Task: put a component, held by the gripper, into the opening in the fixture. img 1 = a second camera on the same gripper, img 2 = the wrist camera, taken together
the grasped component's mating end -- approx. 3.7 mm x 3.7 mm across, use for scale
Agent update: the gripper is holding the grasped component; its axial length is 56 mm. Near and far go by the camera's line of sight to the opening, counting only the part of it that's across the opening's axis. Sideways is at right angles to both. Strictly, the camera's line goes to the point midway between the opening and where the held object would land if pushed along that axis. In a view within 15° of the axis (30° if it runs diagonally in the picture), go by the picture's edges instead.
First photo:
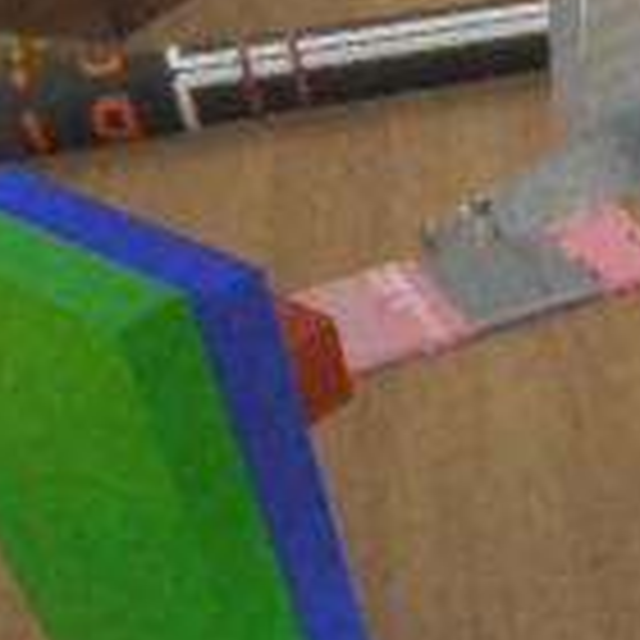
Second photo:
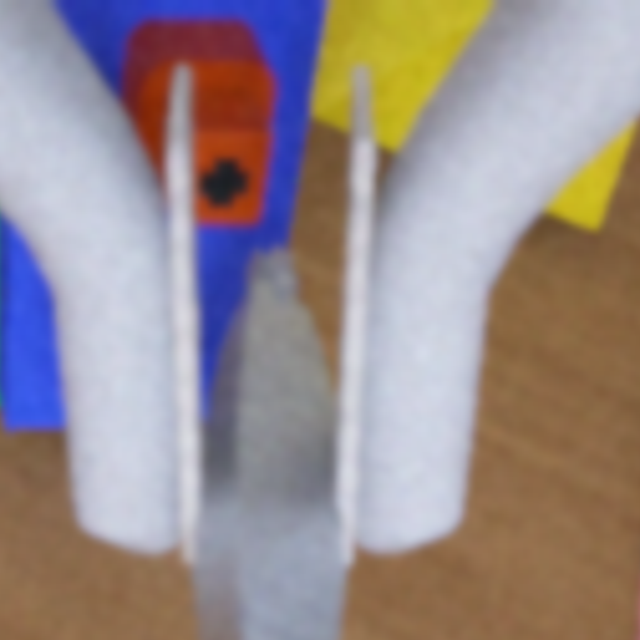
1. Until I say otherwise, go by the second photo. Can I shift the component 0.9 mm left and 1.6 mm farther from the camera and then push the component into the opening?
No. Swing the component's tail end 12° right and 12° farther from the camera, pivoting on its leading end. Twist it 24° counterclockwise, as seen from its tail end. Then make that move, and push it straight in.

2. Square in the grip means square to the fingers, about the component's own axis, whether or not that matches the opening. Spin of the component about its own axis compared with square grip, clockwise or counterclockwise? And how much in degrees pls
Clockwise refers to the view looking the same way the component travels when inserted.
Unclear from this view: probably between 53° clockwise and 24° clockwise. I'd look again from closer, or from another side.
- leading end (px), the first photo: [429, 247]
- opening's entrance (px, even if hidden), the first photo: [313, 342]
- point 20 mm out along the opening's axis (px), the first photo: [474, 240]
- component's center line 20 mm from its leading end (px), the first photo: [611, 159]
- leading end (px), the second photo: [271, 269]
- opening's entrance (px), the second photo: [224, 183]
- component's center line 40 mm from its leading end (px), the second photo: [269, 589]
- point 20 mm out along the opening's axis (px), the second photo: [285, 335]
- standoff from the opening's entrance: 14.4 mm
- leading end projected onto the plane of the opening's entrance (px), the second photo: [227, 161]
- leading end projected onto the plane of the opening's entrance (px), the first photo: [308, 322]

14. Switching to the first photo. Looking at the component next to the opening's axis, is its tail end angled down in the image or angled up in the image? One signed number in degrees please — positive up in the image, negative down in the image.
-5
